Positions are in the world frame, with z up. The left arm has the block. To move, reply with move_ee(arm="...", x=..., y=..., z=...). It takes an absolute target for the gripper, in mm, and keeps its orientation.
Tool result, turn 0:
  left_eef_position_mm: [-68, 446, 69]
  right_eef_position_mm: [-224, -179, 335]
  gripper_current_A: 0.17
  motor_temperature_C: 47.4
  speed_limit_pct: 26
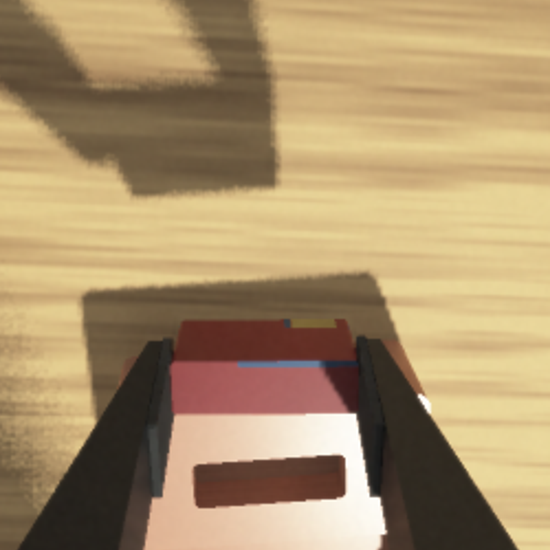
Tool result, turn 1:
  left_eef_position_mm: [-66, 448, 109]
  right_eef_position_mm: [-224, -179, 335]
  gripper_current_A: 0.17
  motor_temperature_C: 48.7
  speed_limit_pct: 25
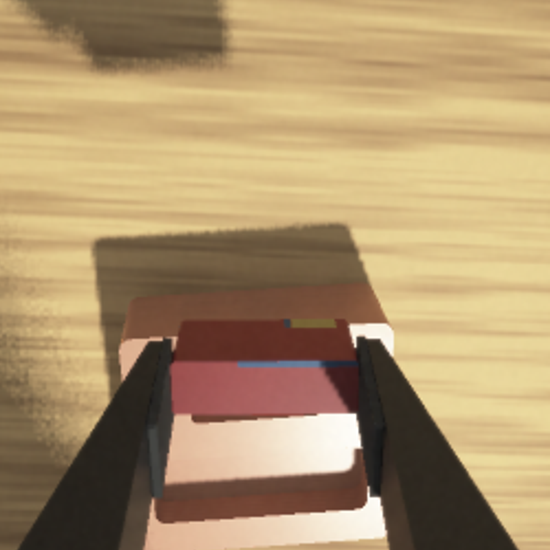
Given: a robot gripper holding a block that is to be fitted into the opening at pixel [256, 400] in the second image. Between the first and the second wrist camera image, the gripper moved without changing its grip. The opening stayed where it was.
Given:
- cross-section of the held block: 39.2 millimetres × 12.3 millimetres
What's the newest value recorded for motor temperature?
48.7 C
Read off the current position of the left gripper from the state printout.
[-66, 448, 109]
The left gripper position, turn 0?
[-68, 446, 69]
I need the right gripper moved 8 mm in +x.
move_ee(arm="right", x=-216, y=-179, z=335)
